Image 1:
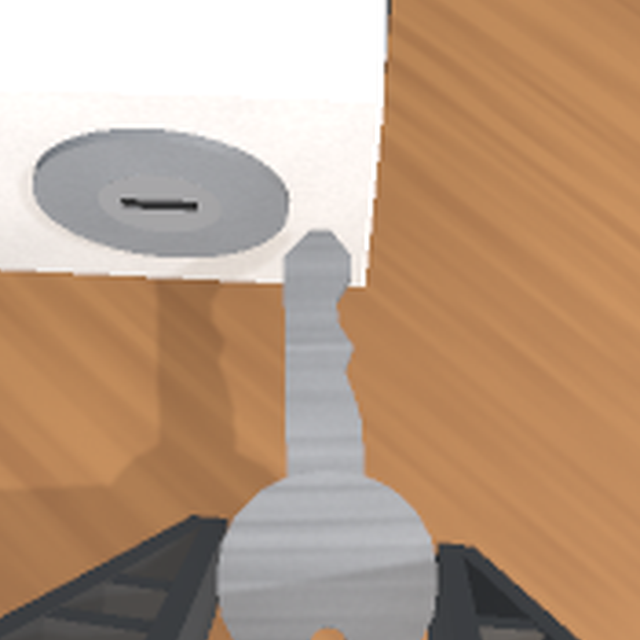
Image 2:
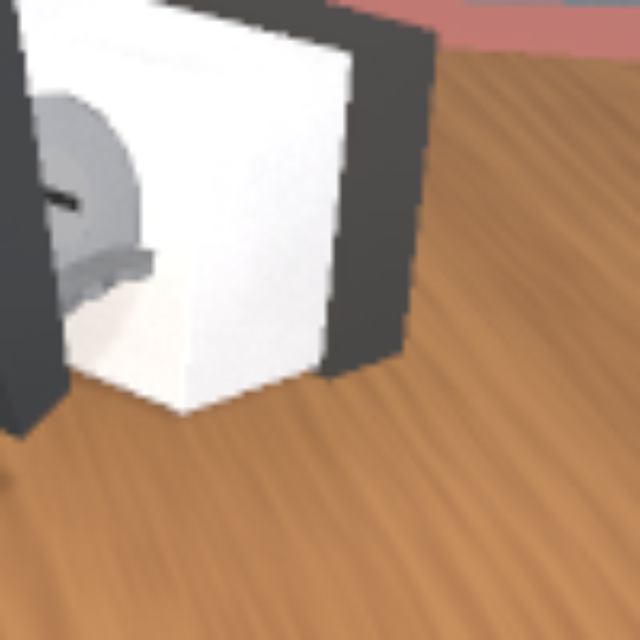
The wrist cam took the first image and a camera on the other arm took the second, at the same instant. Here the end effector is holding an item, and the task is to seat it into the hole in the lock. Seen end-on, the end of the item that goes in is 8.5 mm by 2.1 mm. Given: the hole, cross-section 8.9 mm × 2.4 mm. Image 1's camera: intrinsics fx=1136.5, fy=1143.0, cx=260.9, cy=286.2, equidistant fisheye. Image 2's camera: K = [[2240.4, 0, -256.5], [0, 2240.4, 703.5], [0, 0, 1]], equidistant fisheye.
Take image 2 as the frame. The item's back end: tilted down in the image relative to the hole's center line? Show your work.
Tip at [147, 256]
10 mm back along its center line: [101, 276]
If it were straight, that would be at [97, 270]
The difference has a component of 6.7 px down in the image
At about 7.53 px/mm, that's 6.7 / 7.53 = 0.9 mm
Its back end leans asin(0.9 / 10) = 5° that way, so its tip points up in the image
Final answer: yes

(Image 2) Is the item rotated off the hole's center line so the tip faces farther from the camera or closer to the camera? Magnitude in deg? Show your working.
Tip at [147, 256]
10 mm back along its center line: [101, 276]
If it were straight, that would be at [97, 270]
The difference has a component of 2.2 px closer to the camera
At about 5.3 px/mm, that's 2.2 / 5.3 = 0.4 mm
Its back end leans asin(0.4 / 10) = 2° that way, so its tip points farther from the camera
Final answer: 2° farther

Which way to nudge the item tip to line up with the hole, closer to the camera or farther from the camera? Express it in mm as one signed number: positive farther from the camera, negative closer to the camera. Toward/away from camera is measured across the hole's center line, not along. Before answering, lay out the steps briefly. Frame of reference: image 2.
Image 2: tip at [147, 256], hole at [56, 197]
Image 1: tip at [319, 233], hole at [159, 204]
Let g be the gap along the axis, d the offset away from image 2's camera, and s the offset downward in image 2
s ≈ 11.0 mm
In image 2 it looks -10.1 mm out along the axis: 0.71 g + 0.7 d - 0.02 s = -10.1
In image 1 it looks 18.9 mm across the axis (right is positive): -0.81 d + 0.58 s = 18.9
Solving: g = 1.3 mm, d = -15.5 mm
Final answer: 15.5
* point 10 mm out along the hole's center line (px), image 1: [150, 284]
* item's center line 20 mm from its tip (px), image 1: [323, 402]
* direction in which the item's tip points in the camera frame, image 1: [-0.01, -0.94, 0.33]
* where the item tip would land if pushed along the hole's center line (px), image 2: [153, 254]
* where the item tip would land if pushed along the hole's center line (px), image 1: [320, 224]

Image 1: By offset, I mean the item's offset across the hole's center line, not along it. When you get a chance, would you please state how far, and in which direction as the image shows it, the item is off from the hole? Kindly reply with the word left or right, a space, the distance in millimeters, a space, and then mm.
right 18.8 mm

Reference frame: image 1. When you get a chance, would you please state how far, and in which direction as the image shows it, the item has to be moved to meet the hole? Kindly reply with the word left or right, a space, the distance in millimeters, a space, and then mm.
left 18.8 mm
